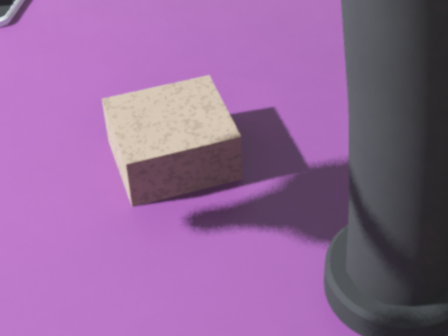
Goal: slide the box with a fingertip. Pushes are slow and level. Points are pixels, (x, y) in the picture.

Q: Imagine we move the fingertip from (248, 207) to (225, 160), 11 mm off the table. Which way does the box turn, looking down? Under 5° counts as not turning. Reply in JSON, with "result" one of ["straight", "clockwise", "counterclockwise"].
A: {"result": "counterclockwise"}

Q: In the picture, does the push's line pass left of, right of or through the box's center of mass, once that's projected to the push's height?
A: Right of it

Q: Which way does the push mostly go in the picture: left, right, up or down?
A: up
